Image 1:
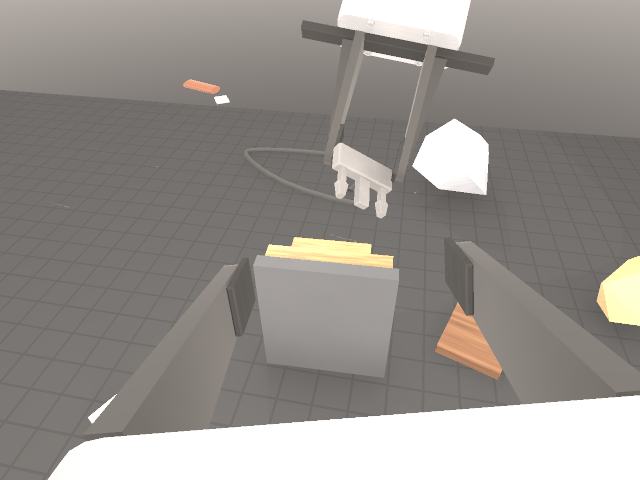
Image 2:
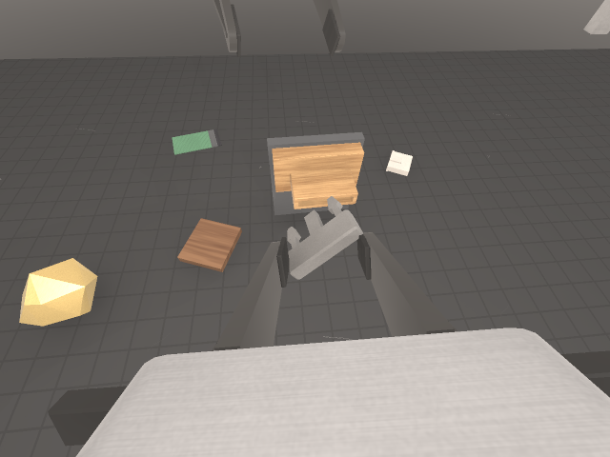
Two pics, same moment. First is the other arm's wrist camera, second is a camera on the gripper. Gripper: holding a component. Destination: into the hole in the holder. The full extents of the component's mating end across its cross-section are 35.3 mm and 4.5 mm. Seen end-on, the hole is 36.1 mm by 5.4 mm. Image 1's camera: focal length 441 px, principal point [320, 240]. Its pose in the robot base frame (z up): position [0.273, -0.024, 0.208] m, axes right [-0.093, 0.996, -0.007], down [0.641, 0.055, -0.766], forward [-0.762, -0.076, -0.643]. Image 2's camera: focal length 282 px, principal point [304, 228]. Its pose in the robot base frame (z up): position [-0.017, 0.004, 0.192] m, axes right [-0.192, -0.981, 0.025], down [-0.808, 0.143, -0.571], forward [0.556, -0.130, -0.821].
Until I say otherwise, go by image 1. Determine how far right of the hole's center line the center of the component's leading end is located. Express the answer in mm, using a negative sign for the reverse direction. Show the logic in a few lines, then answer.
Leading end at [361, 206], hole at [332, 247]
Gap along the axis ≈ 20.5 mm
Pushed straight in, it lands at [358, 229]
Its miss has a component of 22.5 px right
Scale that way ≈ 1.91 px/mm
Offset = 22.5 / 1.91 = 11.8 mm
=> +11.8
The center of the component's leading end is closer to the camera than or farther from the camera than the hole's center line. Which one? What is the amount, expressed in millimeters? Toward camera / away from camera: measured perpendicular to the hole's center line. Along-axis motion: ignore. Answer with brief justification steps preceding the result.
Image 1: leading end at [361, 206], hole at [332, 247]
Image 2: leading end at [311, 215], hole at [325, 201]
Let g be the gap along the axis, d the offset away from image 1's camera, and s the offset to the right in image 1
s ≈ 11.8 mm
In image 1 it looks 25.3 mm out along the axis: 0.66 g - 0.75 d + 0.03 s = 25.3
In image 2 it looks 5.6 mm out along the axis: 0.78 g + 0.62 d - 0.08 s = 5.6
Solving: g = 20.5 mm, d = -15.2 mm
=> Closer, 15.2 mm
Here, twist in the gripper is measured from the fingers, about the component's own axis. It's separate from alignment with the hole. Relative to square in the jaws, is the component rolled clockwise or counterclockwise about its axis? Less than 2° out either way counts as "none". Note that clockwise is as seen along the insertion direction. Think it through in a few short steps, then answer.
Across its leading end, its midline runs from [337, 194] to [383, 216]
Square in the fingers, that would run from [332, 203] to [390, 208]
So it's rolled about 31° counterclockwise
=> Counterclockwise
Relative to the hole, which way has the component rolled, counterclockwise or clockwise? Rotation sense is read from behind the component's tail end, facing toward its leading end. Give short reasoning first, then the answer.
Across its leading end, its midline runs from [337, 194] to [383, 216]
Matched to the hole, that would run from [332, 204] to [390, 207]
So it's rolled about 36° counterclockwise
=> Counterclockwise
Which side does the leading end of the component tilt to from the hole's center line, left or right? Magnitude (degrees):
Right, 5°
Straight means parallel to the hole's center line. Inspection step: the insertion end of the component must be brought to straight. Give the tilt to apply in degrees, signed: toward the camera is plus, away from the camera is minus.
19°
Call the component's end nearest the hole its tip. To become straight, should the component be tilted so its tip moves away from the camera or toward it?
It should be tilted so its tip moves toward the camera.
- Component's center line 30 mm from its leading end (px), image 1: [363, 164]
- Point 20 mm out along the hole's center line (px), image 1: [336, 224]
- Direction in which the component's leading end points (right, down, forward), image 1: [-0.09, 0.85, -0.51]
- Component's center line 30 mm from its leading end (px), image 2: [324, 249]
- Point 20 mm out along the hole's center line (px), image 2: [331, 226]
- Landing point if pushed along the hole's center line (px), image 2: [306, 188]
